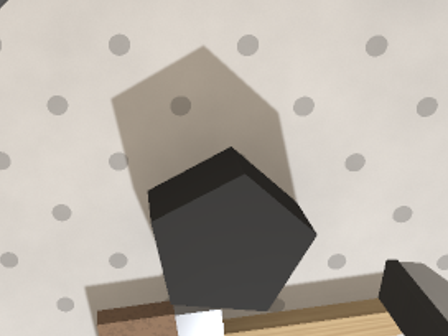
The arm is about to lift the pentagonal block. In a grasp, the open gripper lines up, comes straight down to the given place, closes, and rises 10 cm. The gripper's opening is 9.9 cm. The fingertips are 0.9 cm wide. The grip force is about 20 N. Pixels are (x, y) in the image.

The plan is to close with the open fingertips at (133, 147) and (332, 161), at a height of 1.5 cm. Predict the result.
It slips out as the fingers close.
